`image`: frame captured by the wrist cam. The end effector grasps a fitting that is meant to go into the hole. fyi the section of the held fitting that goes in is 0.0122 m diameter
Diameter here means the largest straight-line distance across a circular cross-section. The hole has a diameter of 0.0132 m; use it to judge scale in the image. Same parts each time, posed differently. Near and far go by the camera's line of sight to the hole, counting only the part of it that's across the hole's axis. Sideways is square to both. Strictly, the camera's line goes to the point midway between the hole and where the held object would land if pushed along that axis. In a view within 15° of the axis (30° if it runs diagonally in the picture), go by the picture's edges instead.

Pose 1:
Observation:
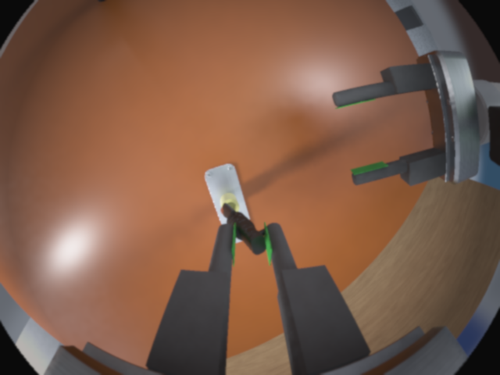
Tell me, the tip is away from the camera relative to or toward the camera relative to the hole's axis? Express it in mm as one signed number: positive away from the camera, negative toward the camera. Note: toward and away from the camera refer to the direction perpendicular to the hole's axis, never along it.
-1.7
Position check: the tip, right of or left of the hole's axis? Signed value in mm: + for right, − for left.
-5.5
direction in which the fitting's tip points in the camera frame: [-0.41, -0.22, 0.88]

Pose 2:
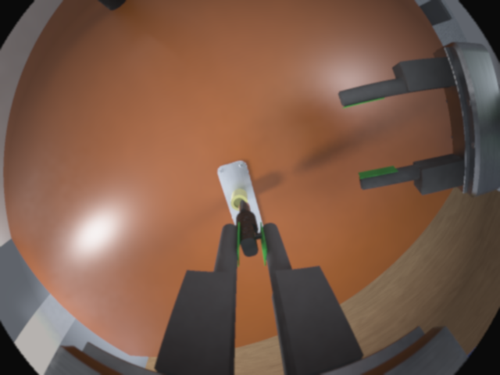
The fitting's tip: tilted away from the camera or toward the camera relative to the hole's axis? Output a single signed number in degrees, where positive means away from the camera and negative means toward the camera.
+2
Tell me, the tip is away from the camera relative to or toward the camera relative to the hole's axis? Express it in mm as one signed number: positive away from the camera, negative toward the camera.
-1.2
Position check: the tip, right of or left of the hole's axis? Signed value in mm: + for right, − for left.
+5.6
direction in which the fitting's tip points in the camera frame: [-0.06, -0.27, 0.96]

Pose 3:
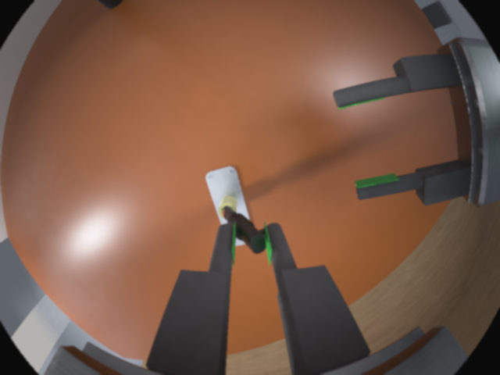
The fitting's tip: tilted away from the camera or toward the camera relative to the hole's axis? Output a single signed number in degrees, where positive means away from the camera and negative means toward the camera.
+11
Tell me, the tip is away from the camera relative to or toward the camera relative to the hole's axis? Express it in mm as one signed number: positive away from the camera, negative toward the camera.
+0.2
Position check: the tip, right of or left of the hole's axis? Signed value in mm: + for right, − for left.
-0.3
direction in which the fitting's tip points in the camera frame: [-0.39, -0.16, 0.91]

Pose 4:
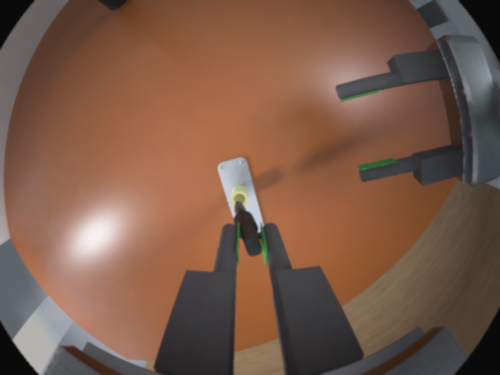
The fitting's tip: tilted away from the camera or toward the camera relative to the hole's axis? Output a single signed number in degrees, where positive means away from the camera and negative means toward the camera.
+1
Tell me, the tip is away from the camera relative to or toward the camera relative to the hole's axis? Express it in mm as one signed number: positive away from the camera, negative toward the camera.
+4.6
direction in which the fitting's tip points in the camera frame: [-0.17, -0.26, 0.95]

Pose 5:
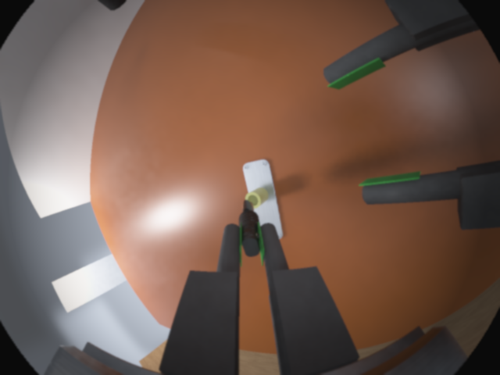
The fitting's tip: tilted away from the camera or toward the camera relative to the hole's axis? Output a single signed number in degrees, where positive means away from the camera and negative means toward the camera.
+24
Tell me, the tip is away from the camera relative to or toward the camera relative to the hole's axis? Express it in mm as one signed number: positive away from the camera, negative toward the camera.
0.0
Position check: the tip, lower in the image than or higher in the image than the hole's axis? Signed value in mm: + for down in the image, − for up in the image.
+2.5
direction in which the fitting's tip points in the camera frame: [-0.02, -0.28, 0.96]

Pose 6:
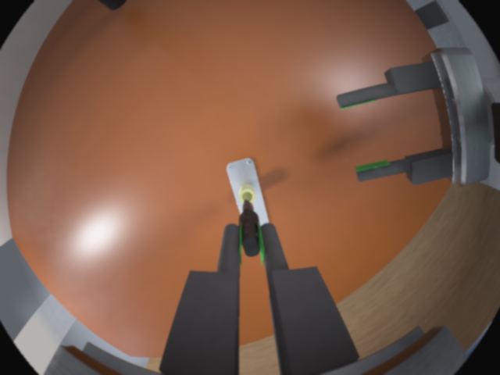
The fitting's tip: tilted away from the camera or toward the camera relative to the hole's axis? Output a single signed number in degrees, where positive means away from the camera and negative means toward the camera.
0
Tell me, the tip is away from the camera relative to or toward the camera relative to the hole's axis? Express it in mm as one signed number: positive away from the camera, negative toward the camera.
0.0
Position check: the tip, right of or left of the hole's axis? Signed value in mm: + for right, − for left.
0.0
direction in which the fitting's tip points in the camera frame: [-0.02, -0.28, 0.96]
